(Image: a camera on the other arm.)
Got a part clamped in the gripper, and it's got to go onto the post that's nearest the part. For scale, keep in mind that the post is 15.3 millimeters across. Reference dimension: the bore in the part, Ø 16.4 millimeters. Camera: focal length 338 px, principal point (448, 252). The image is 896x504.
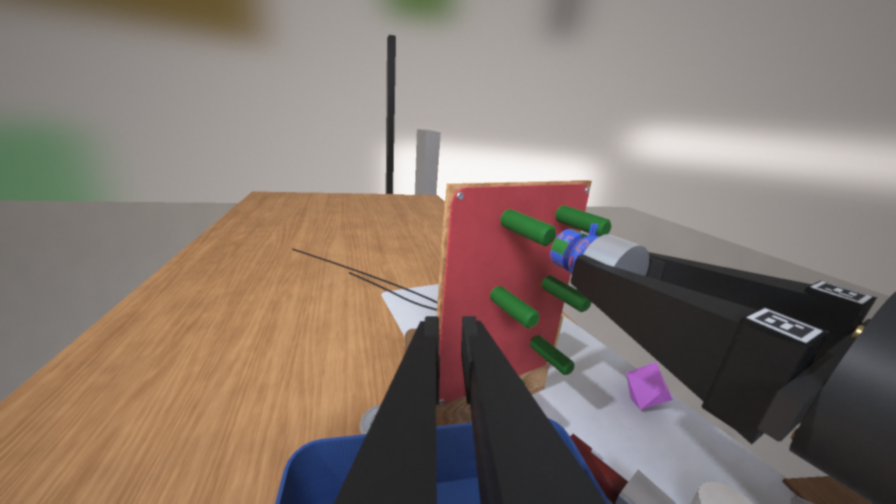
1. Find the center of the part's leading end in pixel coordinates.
(564, 247)
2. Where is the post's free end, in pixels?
(549, 236)
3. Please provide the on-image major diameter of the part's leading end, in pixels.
39
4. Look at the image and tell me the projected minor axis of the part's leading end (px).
24
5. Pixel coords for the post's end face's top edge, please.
(553, 229)
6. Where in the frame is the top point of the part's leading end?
(573, 229)
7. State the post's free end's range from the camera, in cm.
24.1 cm
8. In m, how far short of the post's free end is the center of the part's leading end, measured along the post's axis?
0.0100 m
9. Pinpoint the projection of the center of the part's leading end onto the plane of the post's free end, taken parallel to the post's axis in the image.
(553, 242)
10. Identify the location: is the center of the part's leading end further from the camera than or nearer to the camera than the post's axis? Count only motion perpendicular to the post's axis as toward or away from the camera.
Further
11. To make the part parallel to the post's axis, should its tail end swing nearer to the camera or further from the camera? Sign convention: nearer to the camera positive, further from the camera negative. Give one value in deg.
0
